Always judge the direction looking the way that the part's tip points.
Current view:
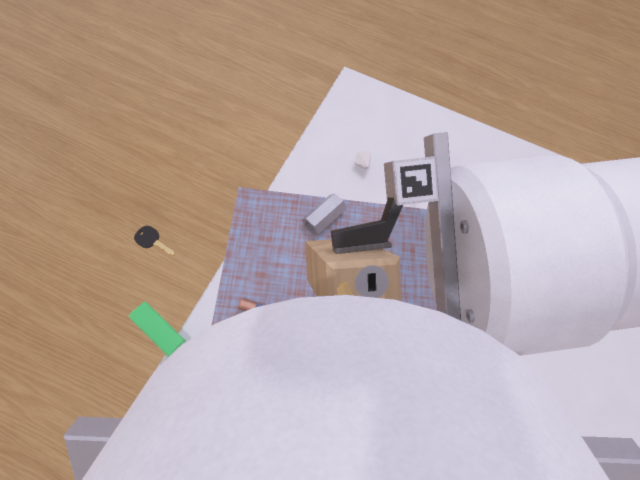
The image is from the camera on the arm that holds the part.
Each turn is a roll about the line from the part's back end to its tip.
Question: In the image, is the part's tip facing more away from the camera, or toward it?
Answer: away
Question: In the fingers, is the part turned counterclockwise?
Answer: yes
